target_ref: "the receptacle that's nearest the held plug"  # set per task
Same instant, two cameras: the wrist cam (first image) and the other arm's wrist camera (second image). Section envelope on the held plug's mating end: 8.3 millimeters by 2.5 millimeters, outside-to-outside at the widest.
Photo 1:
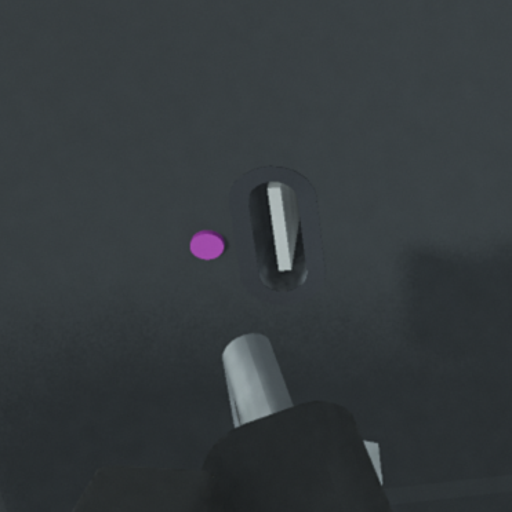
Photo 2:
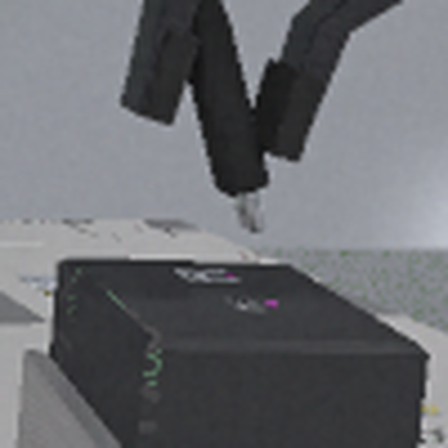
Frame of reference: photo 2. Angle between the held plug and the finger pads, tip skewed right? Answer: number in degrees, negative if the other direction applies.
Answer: 32
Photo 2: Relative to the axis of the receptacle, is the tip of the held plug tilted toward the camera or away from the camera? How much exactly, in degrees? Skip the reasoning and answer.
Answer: 5 degrees away
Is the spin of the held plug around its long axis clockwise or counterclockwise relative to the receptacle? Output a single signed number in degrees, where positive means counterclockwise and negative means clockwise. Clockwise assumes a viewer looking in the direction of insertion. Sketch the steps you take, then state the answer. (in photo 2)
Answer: Across its tip, its midline runs from (246, 230) to (260, 225)
Matched to the receptacle, that would run from (246, 230) to (260, 225)
So it's rolled about 0°
So: 0
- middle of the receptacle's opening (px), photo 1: (278, 237)
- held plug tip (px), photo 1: (252, 387)
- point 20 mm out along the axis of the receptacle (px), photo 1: (230, 489)
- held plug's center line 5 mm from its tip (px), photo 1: (274, 453)
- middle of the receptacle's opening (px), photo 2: (246, 305)
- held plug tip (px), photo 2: (253, 227)
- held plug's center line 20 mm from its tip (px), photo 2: (224, 111)
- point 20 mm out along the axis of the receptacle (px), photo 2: (258, 185)
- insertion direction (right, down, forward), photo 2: [-0.09, 0.99, 0.14]
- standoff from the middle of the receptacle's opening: 12.9 mm
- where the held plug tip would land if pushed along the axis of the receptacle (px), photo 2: (245, 304)
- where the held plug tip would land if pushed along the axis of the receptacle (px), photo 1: (280, 240)
